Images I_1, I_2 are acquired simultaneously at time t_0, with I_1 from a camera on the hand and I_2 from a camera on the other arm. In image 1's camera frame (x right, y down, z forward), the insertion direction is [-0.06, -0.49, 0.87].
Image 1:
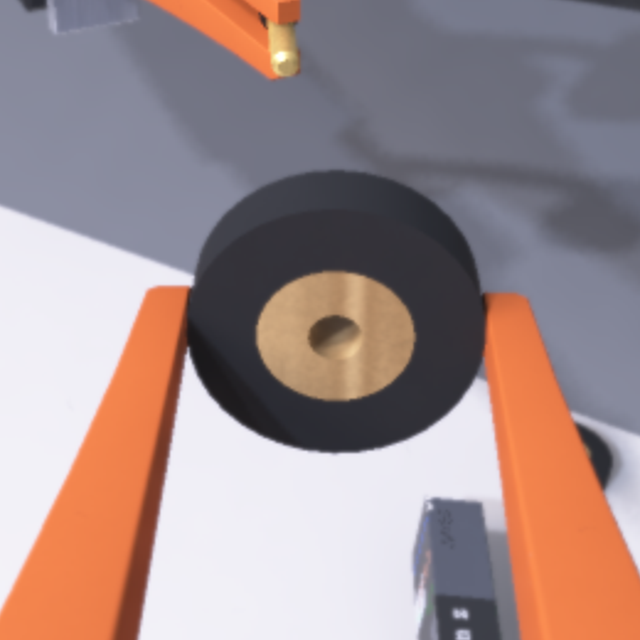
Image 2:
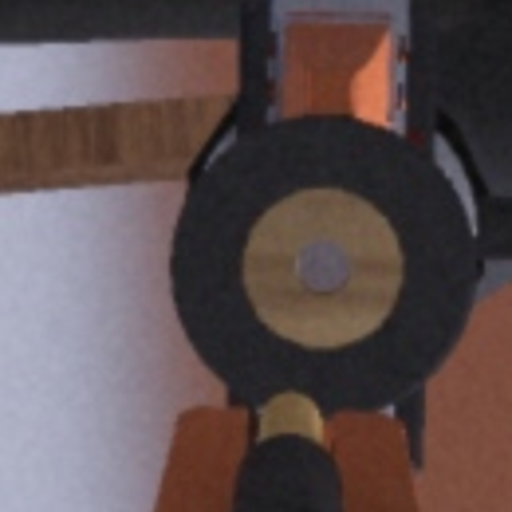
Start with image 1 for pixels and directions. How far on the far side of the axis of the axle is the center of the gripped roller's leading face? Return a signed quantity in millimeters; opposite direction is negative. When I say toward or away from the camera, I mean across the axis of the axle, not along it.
-3

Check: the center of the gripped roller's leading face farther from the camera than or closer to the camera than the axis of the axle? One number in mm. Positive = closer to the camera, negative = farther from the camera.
+3

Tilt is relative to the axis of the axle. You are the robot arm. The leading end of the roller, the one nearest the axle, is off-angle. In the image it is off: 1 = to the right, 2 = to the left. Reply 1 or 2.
1
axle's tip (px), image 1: [285, 66]
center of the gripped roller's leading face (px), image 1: [336, 290]
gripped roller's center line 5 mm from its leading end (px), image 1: [335, 314]
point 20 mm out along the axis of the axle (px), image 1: [292, 121]
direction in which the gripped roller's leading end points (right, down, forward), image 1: [0.04, -0.47, 0.88]
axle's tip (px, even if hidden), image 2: [290, 419]
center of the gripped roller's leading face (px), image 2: [322, 268]
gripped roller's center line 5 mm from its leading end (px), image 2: [323, 266]
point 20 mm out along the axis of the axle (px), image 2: [292, 373]
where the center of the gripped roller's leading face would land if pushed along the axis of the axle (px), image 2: [329, 389]
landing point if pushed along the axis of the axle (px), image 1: [300, 49]
